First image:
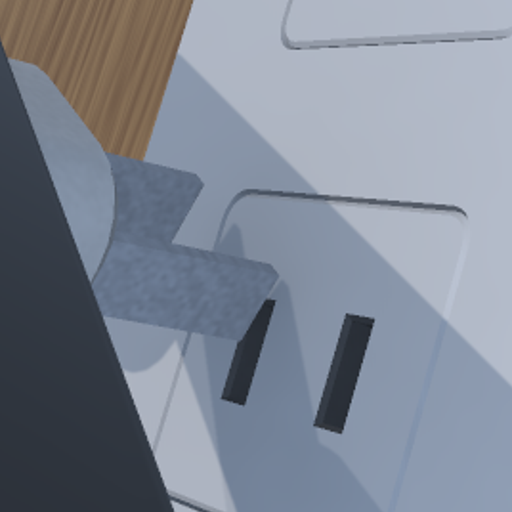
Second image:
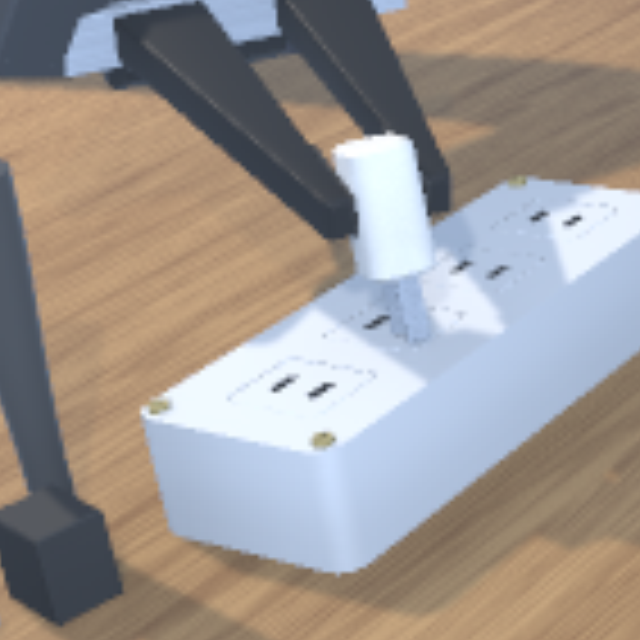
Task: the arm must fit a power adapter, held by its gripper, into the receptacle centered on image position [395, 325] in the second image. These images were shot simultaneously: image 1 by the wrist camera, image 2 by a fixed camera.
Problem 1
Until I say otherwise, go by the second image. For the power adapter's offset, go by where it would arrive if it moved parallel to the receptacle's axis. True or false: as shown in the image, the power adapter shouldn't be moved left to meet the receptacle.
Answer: False

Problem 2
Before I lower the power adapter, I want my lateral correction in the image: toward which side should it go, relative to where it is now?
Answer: The left.

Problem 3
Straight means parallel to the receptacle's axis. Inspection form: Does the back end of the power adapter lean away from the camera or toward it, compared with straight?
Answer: The back end leans 11° away from the camera.

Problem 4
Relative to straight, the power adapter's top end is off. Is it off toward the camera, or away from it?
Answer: away

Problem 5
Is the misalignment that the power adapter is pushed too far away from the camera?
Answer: No
